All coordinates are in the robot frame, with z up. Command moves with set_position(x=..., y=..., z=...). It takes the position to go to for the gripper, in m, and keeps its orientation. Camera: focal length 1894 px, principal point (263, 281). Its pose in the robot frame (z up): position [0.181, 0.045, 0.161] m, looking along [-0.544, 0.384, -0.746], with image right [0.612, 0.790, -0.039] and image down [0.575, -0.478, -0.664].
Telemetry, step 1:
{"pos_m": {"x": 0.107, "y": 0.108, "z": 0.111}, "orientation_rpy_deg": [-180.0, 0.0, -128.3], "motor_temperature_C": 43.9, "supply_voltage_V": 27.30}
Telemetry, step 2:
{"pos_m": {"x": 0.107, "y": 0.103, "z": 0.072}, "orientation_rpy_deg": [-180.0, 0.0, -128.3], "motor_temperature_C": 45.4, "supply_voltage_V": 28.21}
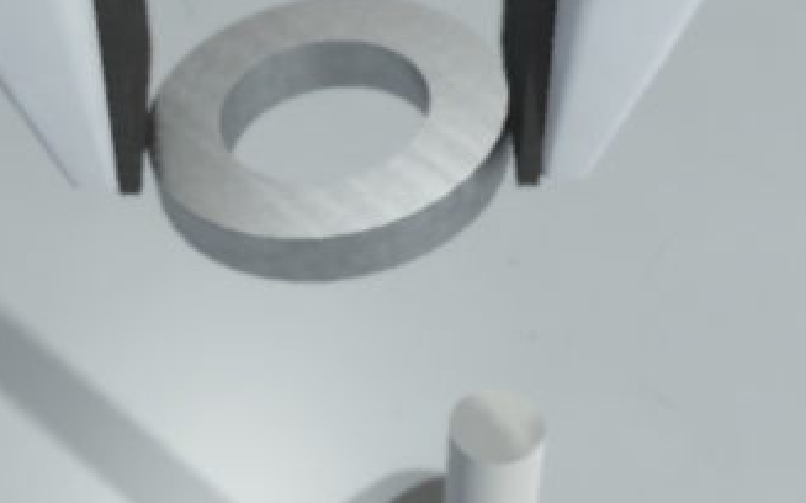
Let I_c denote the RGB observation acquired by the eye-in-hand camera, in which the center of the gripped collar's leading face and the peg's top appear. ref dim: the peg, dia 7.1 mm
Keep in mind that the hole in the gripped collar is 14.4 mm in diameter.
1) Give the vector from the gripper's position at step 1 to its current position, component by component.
{"x": 0.000, "y": -0.005, "z": -0.039}
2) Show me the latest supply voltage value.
28.21 V
